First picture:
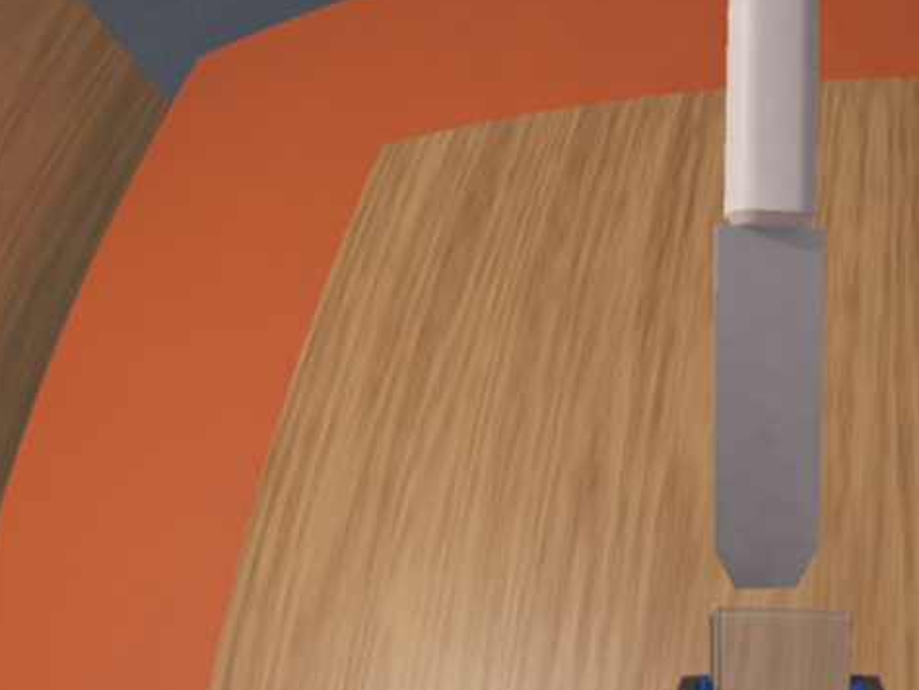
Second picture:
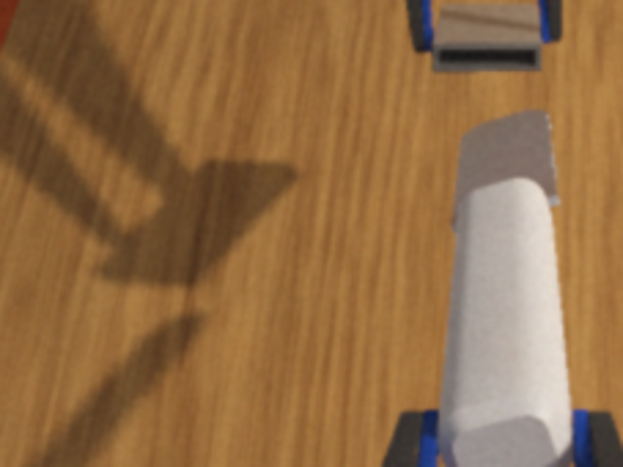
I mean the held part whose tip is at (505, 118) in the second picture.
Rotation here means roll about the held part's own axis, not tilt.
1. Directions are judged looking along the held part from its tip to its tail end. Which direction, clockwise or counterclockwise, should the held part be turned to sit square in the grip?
Counterclockwise
